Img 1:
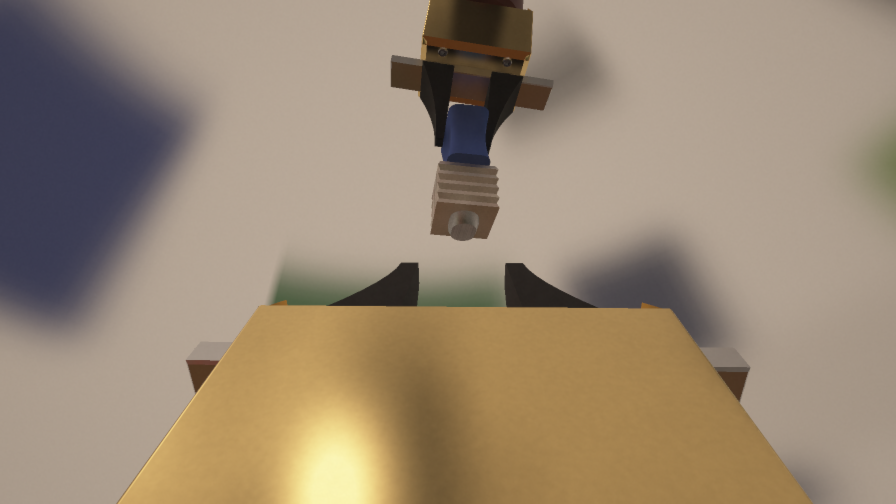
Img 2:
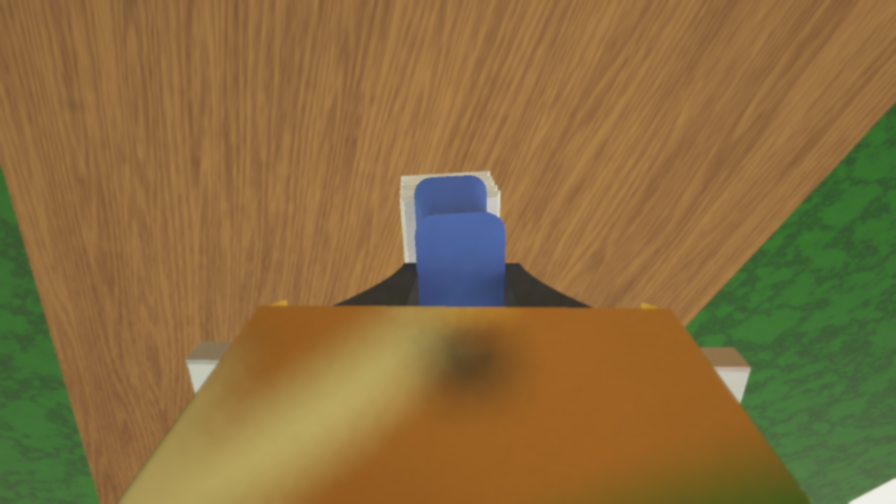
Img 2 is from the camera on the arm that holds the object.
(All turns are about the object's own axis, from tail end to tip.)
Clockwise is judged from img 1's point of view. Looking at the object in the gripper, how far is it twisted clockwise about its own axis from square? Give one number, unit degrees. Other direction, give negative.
2
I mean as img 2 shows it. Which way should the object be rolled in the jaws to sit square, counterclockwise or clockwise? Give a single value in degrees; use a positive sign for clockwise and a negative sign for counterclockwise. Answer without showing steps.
2
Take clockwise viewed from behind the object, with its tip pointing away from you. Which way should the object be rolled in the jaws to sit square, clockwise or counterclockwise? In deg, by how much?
2° clockwise
